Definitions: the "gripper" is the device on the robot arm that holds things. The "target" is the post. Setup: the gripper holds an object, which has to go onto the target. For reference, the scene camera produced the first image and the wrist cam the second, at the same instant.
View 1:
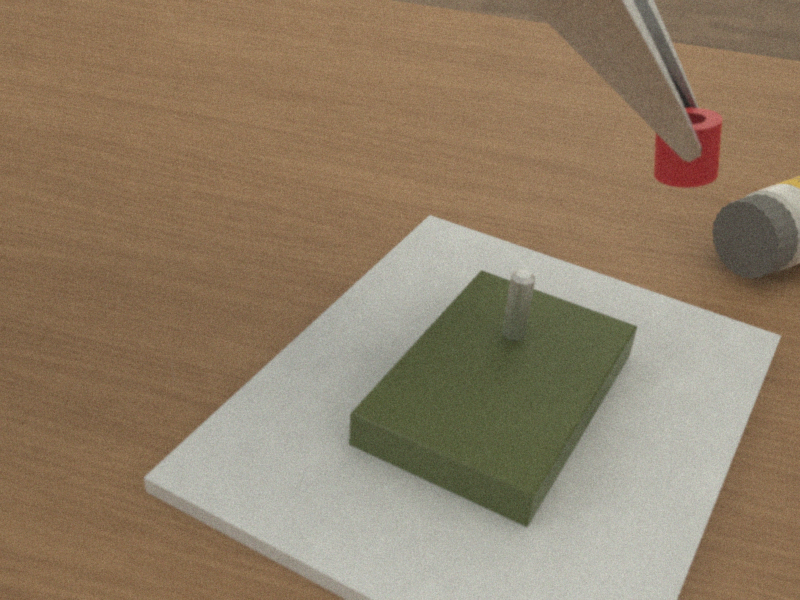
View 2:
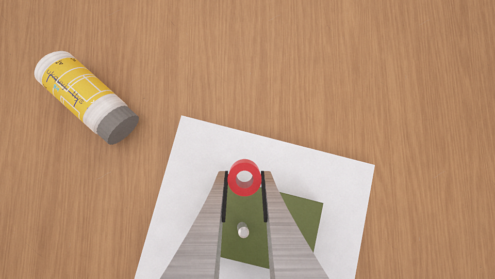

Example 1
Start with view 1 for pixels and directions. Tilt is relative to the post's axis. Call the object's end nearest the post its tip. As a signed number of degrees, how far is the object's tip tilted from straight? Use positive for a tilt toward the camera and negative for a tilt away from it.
+3°
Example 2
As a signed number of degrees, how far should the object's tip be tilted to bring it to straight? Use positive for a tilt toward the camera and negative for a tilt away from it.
-3°
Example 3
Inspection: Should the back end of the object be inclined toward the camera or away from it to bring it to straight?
The back end should be inclined 3° toward the camera.
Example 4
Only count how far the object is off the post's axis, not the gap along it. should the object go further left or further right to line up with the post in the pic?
further left
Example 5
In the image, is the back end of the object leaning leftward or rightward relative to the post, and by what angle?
Leftward, 10°
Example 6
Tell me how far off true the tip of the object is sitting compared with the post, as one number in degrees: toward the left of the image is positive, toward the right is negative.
-10°
